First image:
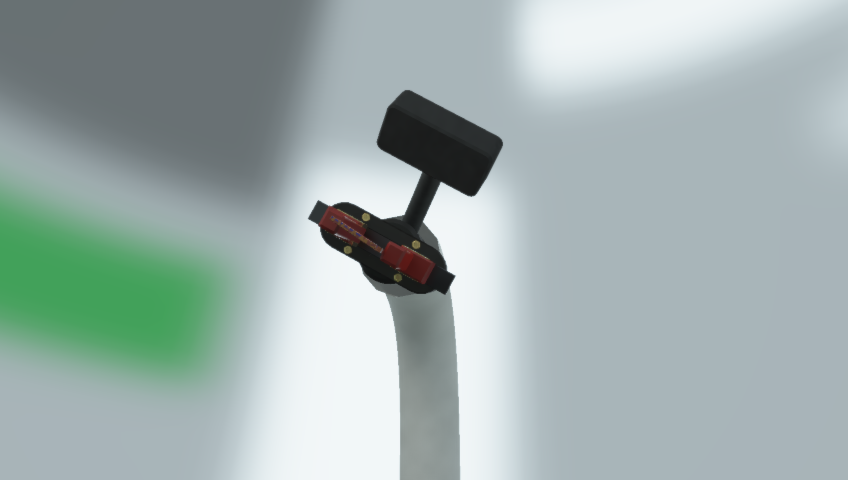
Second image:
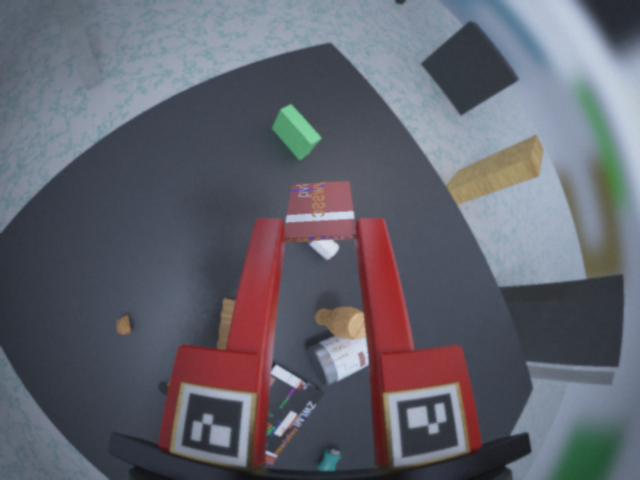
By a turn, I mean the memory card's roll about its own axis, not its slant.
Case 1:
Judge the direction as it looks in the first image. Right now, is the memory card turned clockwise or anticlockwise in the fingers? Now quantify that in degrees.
4.9° clockwise
